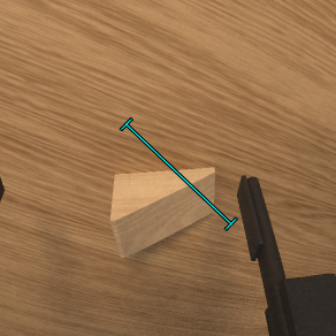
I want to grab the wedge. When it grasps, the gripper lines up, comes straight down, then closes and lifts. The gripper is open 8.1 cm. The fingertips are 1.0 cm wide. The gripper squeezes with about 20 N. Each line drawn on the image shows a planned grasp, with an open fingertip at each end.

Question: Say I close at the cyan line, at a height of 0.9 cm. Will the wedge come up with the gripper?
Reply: No.
